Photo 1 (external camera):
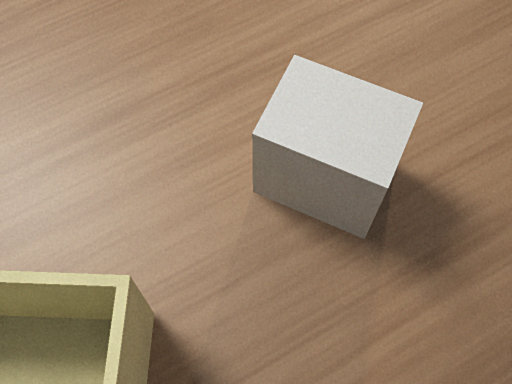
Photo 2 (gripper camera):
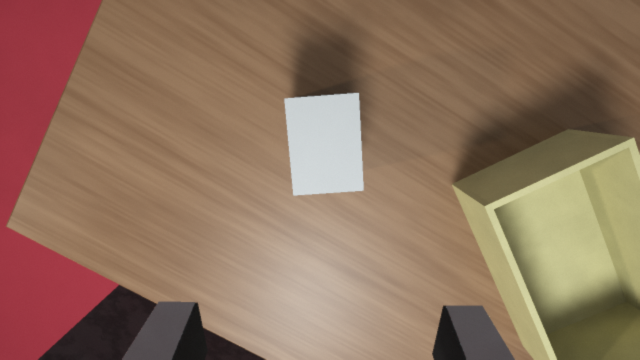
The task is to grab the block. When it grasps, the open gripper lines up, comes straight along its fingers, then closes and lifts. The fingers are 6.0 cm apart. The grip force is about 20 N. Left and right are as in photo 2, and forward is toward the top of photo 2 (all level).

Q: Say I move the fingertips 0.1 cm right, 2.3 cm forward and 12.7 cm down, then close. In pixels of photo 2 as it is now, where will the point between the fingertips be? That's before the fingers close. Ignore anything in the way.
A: (323, 158)

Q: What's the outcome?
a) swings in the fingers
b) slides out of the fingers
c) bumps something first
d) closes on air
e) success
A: e
